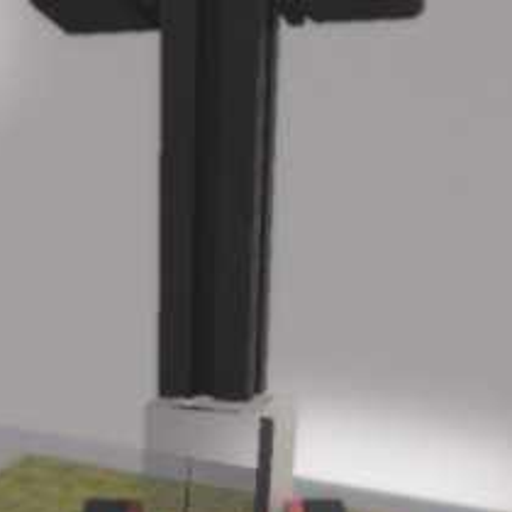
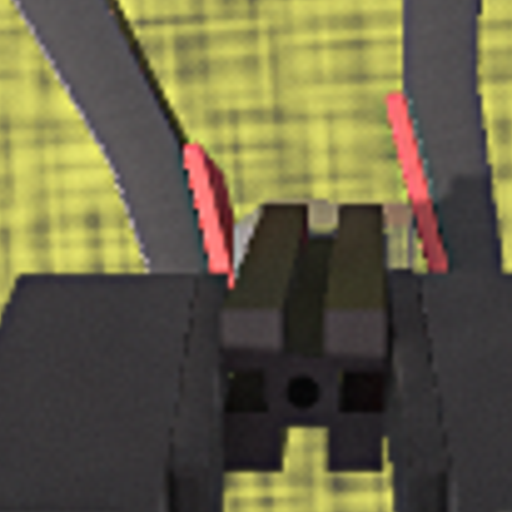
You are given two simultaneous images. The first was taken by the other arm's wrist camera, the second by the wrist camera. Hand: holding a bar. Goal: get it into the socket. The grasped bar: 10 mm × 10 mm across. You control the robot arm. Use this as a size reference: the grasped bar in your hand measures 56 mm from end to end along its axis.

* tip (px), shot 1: (213, 394)
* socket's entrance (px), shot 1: (224, 399)
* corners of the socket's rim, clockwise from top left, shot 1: (167, 403), (192, 387), (278, 395), (260, 412)
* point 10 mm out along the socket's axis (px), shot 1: (229, 310)
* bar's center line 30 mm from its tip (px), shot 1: (219, 101)
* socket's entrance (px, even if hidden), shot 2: (321, 312)
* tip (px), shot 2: (324, 262)
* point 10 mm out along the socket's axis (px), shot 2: (313, 326)
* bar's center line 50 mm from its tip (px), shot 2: (306, 373)
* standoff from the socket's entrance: 1.3 mm
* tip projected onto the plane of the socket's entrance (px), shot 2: (325, 261)
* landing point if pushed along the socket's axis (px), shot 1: (212, 406)
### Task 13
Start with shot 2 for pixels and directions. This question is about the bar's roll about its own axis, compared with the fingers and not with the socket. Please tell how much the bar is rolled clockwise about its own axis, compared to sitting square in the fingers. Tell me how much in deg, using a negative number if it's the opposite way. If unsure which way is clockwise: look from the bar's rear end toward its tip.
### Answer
0
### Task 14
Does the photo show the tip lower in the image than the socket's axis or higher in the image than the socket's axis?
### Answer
higher
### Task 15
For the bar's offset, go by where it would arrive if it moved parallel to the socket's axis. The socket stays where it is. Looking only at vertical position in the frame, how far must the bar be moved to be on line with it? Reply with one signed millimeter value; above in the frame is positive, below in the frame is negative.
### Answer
-4.4 mm
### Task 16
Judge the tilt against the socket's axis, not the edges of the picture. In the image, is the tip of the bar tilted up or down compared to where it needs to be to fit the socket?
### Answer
up
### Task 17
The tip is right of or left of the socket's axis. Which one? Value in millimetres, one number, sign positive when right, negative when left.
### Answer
0.3
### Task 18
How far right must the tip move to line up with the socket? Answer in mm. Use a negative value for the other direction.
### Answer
-0.3
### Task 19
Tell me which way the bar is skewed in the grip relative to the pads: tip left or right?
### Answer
right
